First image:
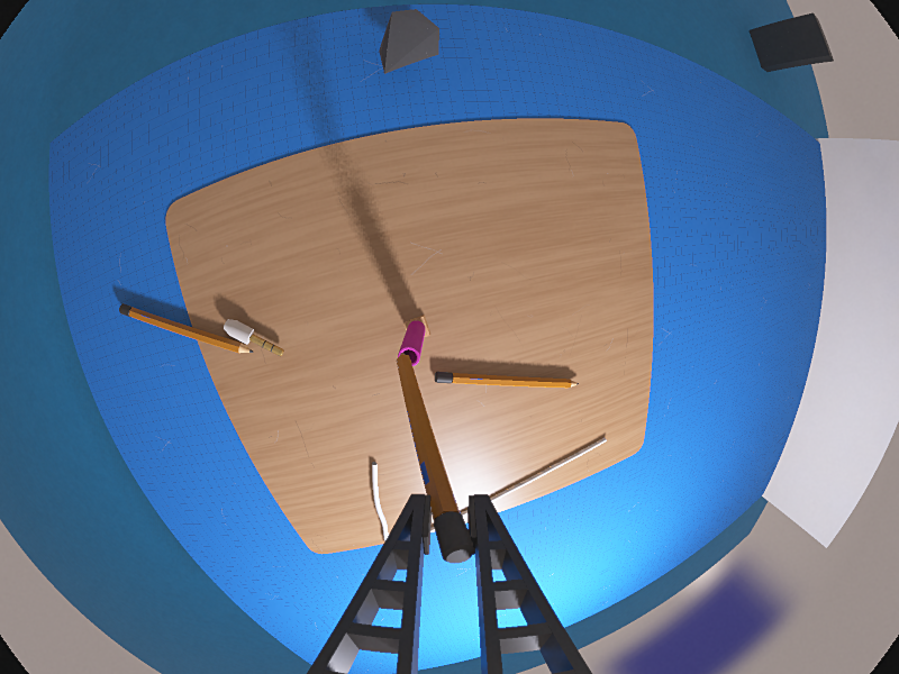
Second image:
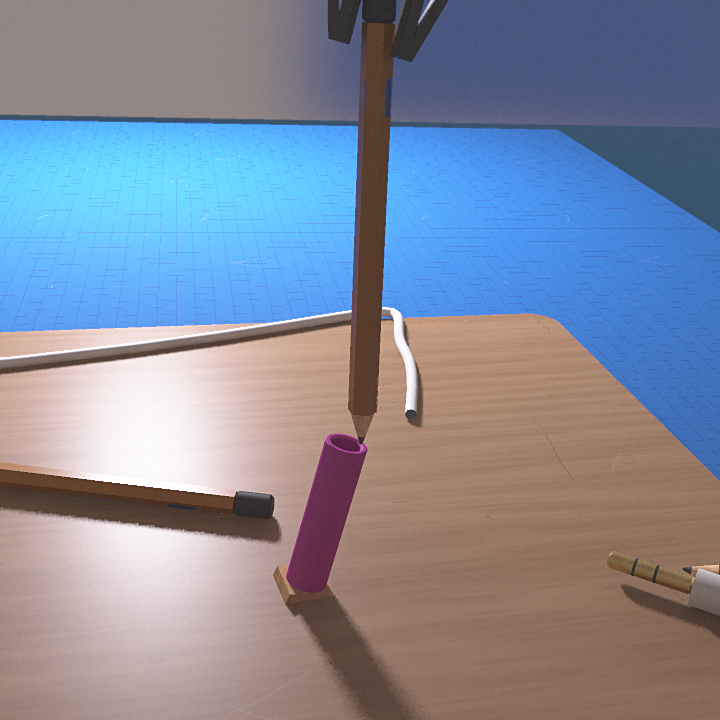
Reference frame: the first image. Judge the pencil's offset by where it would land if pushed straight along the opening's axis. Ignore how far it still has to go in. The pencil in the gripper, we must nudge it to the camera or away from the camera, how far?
Away from the camera, 2.3 mm.
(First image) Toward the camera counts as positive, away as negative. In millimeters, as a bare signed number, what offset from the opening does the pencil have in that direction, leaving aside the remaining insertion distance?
2.3
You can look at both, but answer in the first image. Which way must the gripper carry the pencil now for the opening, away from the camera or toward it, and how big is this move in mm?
Away from the camera, 2.3 mm.
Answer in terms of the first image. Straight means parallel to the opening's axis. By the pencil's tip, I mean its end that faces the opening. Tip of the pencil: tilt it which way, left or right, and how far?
12.6° to the right
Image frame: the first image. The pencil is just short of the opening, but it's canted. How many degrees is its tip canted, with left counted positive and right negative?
+12.6°
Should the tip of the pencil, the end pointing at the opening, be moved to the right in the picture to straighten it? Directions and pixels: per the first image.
Yes
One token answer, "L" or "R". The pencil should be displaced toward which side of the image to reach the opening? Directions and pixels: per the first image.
R
